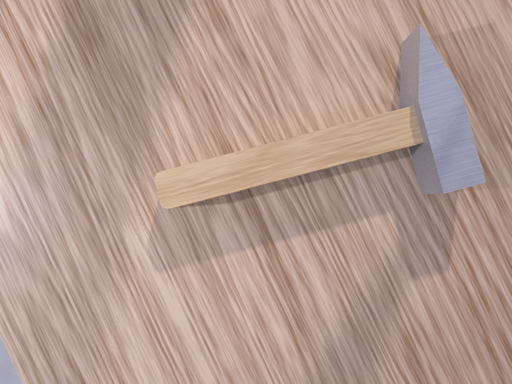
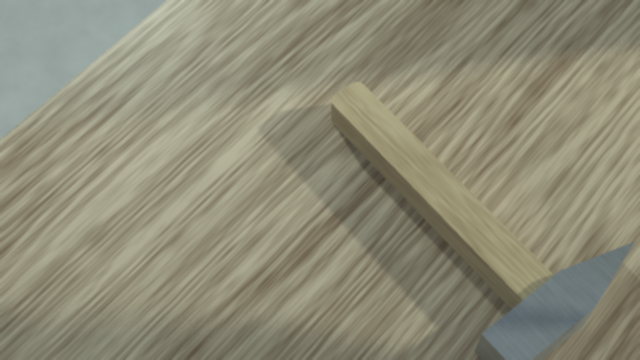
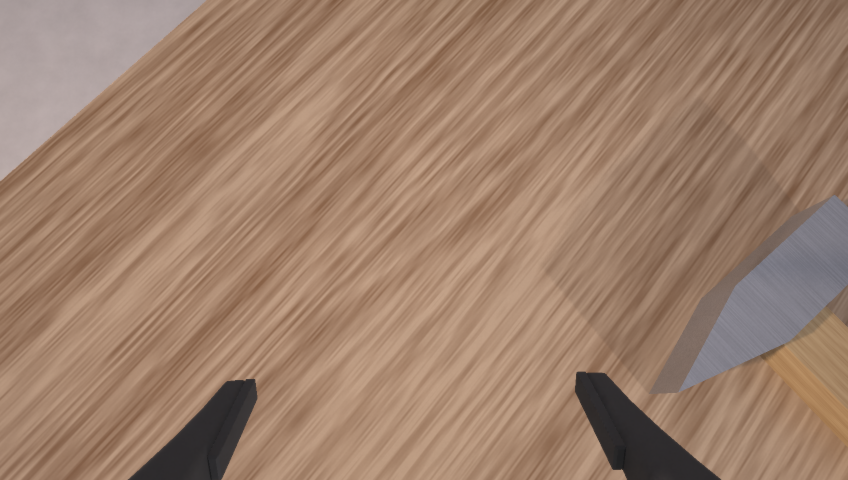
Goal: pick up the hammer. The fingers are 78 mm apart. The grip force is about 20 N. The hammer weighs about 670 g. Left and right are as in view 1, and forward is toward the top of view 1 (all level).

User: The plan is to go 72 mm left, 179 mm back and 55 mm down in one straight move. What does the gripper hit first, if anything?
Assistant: Nothing
